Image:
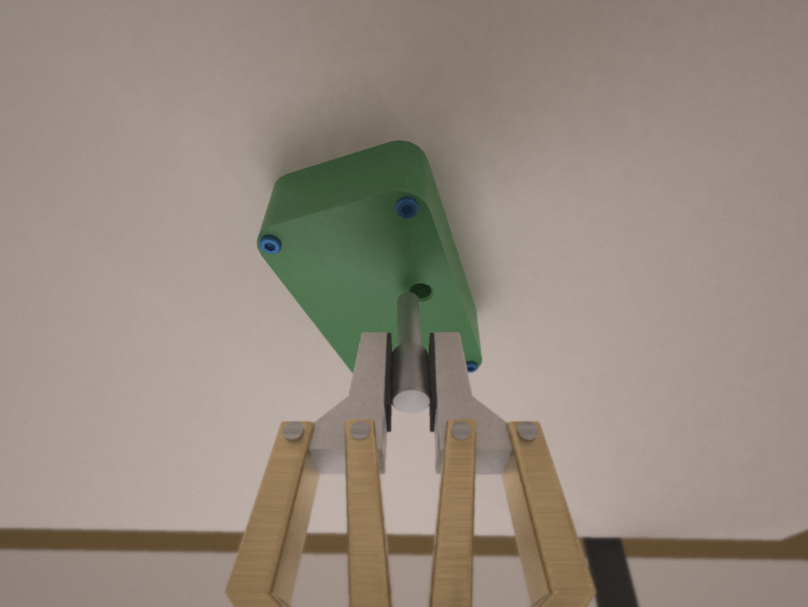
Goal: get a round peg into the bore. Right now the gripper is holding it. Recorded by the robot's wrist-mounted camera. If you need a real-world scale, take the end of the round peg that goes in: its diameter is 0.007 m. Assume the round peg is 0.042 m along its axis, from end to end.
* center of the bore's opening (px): (420,292)
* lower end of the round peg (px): (407,300)
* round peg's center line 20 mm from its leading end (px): (409,343)
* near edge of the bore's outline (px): (420,285)
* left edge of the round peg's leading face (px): (397,301)
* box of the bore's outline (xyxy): [409, 285, 431, 300]
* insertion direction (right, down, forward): [0.00, -0.79, 0.62]
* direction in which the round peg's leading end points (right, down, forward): [-0.02, -0.67, 0.74]
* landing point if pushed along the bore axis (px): (408,290)
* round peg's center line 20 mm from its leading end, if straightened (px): (407,351)
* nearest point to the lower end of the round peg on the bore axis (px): (420,302)
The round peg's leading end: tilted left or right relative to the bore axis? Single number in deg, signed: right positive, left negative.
-1.5
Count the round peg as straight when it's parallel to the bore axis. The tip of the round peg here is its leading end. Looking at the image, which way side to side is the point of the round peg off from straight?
Left
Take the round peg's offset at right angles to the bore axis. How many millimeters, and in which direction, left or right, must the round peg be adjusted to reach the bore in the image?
4 mm, right
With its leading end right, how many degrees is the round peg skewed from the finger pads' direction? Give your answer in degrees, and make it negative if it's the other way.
-1.4
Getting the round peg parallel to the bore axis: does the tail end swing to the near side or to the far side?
far side
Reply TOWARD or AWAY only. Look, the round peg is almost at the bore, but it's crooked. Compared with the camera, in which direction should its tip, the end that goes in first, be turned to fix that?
TOWARD
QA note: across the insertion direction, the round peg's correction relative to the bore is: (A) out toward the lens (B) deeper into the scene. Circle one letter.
B
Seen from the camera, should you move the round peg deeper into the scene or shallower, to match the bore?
Deeper
